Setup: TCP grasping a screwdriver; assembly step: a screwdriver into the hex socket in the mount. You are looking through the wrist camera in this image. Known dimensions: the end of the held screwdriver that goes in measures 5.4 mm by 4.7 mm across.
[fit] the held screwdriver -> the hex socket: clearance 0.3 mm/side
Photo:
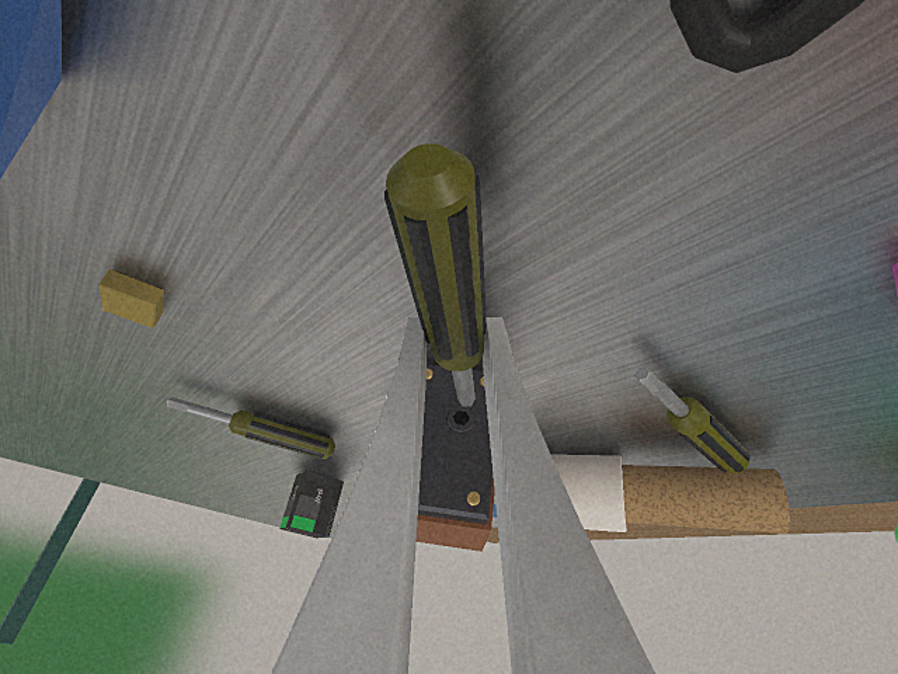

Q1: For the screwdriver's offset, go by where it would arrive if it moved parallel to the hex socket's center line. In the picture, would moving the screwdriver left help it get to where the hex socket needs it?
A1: Yes
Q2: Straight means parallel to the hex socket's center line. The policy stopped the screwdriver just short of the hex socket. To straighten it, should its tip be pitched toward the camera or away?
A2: Its tip should be pitched toward the camera.
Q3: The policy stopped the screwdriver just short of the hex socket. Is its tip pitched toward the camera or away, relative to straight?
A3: Its tip is pitched away from the camera.
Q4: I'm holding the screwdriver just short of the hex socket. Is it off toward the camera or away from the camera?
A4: It's off toward the camera.
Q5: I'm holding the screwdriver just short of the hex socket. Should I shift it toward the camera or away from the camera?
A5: I should shift it away from the camera.
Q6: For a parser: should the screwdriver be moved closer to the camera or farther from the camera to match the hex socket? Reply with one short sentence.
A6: It should be moved farther from the camera.
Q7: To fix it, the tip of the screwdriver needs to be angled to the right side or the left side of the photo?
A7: It needs to be angled to the left side.
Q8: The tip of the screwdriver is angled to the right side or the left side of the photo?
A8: It is angled to the right side.
